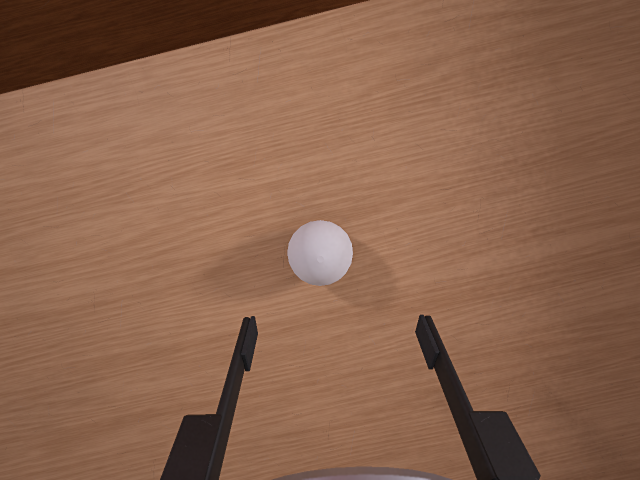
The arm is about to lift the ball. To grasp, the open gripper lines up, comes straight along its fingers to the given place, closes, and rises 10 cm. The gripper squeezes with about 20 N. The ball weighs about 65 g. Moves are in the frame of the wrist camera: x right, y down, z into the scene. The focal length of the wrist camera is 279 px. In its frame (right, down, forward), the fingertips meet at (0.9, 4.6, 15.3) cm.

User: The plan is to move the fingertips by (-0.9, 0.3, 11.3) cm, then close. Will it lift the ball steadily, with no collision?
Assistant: No

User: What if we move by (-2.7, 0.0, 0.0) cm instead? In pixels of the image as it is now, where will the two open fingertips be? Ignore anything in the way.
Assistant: (207, 324) and (368, 323)

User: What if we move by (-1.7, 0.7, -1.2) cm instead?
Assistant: (217, 346) and (390, 344)
